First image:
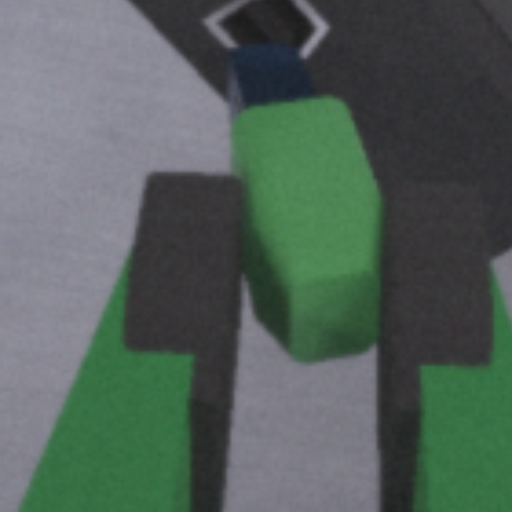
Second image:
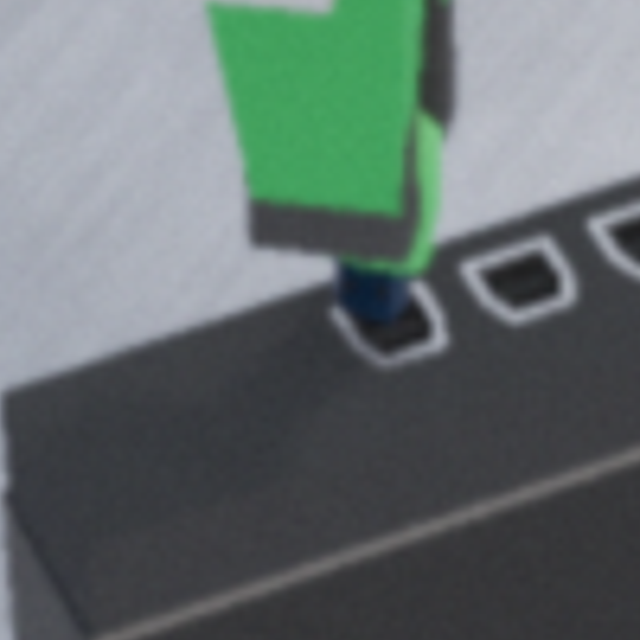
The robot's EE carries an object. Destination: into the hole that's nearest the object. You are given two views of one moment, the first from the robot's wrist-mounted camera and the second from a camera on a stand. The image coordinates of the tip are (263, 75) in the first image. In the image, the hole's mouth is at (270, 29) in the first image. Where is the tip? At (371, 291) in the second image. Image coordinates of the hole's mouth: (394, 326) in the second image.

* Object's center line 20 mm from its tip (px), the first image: (306, 221)
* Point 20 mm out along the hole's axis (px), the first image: (283, 176)
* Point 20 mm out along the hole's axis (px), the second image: (392, 195)
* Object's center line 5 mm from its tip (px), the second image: (372, 264)
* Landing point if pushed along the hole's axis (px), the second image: (372, 316)
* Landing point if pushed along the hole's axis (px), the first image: (261, 49)

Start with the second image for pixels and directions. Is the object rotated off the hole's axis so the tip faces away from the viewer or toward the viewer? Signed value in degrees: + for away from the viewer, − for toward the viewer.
+8

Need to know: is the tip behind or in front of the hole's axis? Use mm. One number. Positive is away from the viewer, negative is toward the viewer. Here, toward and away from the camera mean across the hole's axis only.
+1

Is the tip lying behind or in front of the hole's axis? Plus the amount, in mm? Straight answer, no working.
1 mm behind

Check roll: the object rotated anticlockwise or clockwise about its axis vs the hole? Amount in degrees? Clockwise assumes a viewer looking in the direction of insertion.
36° clockwise

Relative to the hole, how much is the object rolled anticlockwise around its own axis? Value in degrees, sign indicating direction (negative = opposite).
-36

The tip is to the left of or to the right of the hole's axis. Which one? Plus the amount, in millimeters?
2 mm left

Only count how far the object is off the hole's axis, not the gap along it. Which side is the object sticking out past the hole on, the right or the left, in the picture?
left

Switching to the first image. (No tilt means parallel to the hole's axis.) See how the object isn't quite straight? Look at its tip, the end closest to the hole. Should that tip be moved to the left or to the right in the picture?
Right

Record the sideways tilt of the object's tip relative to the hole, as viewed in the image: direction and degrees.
Left, 8°

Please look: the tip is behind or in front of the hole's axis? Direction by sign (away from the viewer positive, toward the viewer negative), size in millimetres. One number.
+3

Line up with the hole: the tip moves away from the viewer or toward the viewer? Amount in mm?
3 mm toward
